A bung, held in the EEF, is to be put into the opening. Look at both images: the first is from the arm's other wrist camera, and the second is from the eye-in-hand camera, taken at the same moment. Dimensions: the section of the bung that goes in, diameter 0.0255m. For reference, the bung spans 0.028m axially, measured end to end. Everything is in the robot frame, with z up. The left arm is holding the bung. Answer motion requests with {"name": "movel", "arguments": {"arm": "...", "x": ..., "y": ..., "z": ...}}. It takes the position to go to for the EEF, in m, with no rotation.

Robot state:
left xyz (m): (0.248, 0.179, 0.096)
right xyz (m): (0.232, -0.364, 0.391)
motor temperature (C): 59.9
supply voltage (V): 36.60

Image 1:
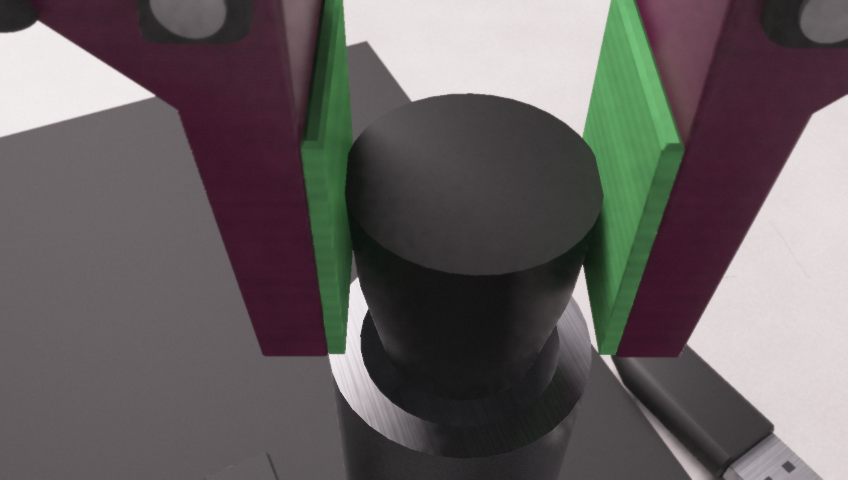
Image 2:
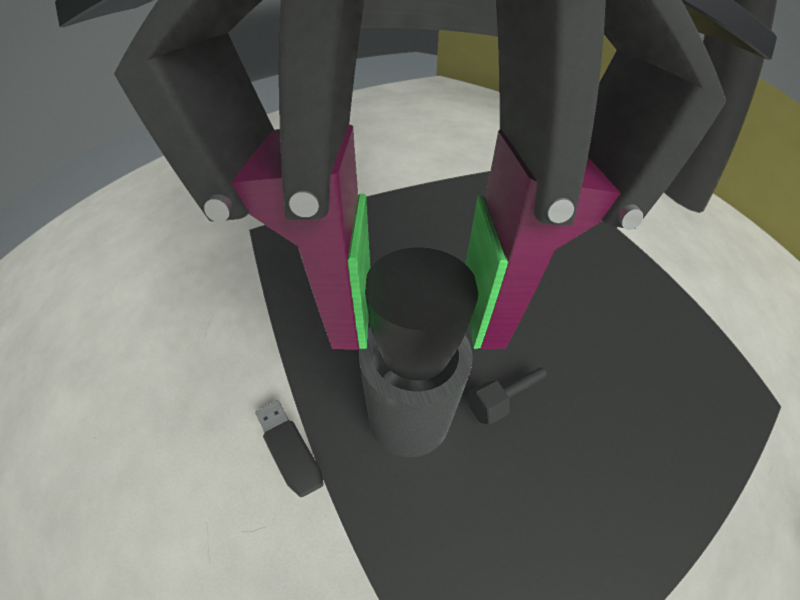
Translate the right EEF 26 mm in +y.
{"name": "movel", "arguments": {"arm": "right", "x": 0.232, "y": -0.338, "z": 0.391}}
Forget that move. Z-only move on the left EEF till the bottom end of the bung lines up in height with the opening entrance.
{"name": "movel", "arguments": {"arm": "left", "x": 0.248, "y": 0.179, "z": 0.095}}
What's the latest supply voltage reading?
36.60 V
